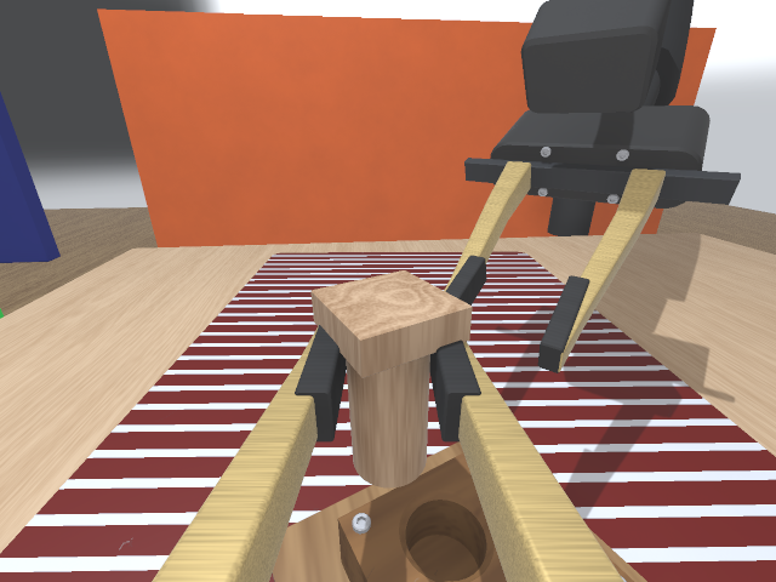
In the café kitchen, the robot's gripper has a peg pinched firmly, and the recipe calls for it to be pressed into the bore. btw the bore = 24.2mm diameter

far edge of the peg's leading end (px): (392, 438)
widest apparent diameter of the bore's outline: 87 px
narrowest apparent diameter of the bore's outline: 75 px
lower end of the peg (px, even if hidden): (389, 460)
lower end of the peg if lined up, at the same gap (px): (450, 482)
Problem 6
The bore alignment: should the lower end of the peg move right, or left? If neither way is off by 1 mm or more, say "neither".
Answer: right
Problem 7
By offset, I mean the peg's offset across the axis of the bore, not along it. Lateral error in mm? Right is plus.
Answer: -18 mm
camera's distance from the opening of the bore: 13.3 cm
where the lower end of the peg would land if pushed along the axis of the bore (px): (389, 508)
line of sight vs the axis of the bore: 34.3 deg
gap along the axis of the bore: 21 mm
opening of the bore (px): (445, 531)
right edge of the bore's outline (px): (487, 536)
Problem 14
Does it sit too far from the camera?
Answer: Yes.
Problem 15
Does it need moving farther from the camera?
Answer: No.
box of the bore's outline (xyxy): [405, 495, 487, 576]
